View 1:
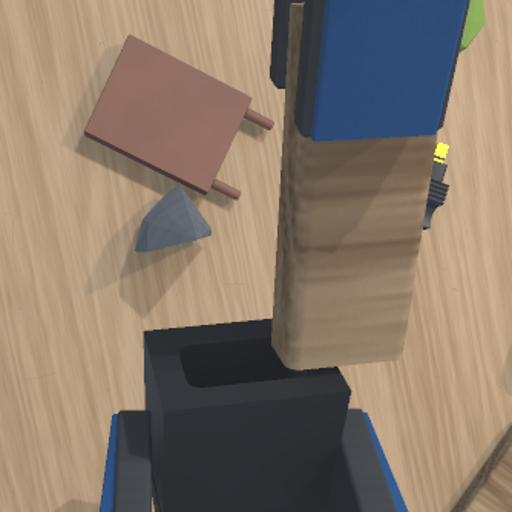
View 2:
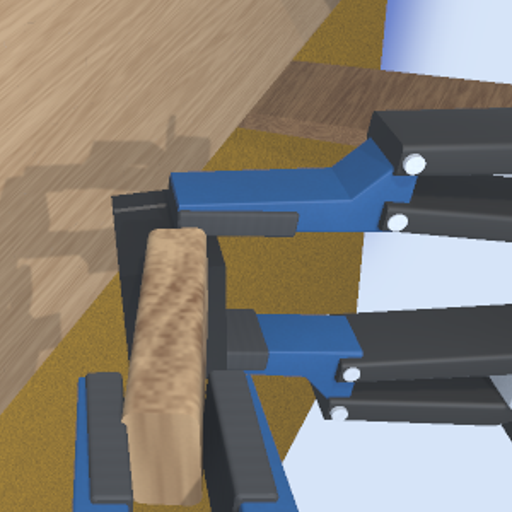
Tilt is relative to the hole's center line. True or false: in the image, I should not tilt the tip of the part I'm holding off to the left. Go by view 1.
False

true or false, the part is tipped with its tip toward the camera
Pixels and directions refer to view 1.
true

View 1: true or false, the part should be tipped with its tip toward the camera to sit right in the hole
false

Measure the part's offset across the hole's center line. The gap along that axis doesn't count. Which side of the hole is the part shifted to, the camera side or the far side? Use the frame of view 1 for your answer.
The far side, 5.3 mm.

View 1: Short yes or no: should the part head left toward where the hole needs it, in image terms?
Yes

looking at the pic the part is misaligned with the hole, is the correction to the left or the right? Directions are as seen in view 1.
to the left

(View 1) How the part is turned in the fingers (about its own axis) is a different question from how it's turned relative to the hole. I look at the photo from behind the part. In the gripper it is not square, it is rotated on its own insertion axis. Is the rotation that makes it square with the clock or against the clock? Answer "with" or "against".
with
